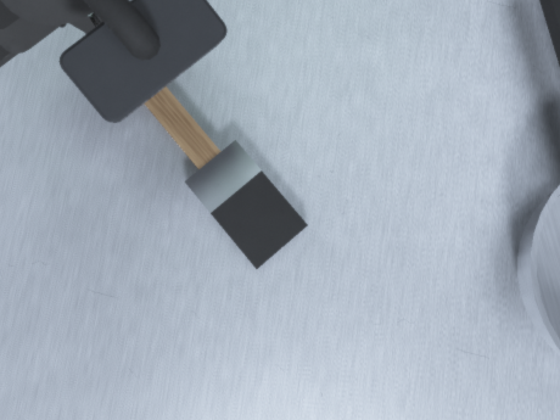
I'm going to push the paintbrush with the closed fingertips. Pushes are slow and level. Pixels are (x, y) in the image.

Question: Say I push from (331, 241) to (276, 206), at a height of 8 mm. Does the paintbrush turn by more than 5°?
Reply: No
